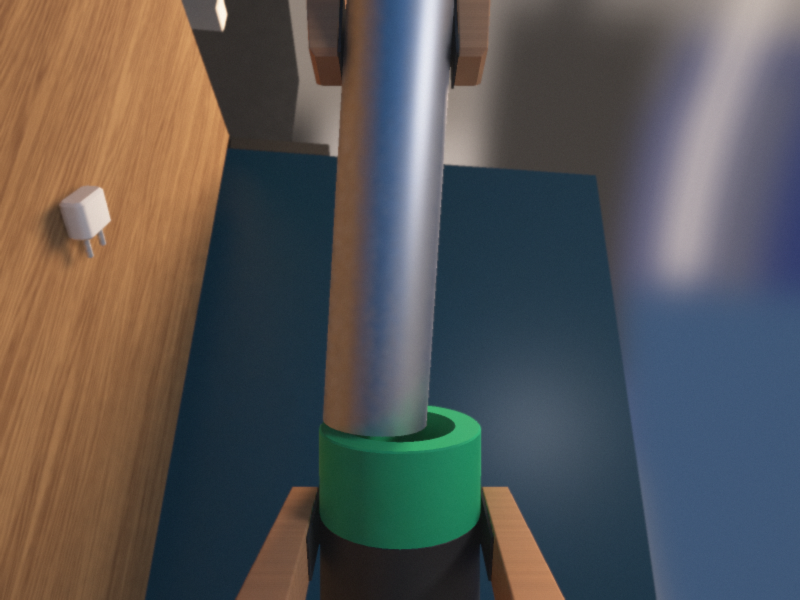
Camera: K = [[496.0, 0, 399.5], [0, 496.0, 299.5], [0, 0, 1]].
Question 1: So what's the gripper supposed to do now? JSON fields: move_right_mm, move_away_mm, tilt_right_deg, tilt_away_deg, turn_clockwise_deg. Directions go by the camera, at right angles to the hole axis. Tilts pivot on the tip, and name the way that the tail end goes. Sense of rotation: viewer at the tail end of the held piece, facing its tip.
{"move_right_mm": 6.2, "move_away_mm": -0.5, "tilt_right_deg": -4, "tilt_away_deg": 0, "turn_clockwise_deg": 0}
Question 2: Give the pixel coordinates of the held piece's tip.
(375, 419)
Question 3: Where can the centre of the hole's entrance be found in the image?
(399, 424)
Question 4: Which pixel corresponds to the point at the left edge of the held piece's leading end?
(323, 417)
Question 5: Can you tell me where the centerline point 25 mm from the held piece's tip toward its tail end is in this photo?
(381, 320)
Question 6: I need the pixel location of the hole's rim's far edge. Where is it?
(398, 409)
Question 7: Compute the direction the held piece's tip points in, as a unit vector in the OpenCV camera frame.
[-0.06, 1.00, 0.04]
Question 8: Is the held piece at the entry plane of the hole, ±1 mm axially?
Yes
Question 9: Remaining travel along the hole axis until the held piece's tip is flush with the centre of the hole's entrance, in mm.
1 mm
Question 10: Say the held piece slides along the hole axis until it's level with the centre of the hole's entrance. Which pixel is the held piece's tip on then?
(375, 423)
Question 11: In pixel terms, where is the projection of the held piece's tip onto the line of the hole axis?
(399, 420)
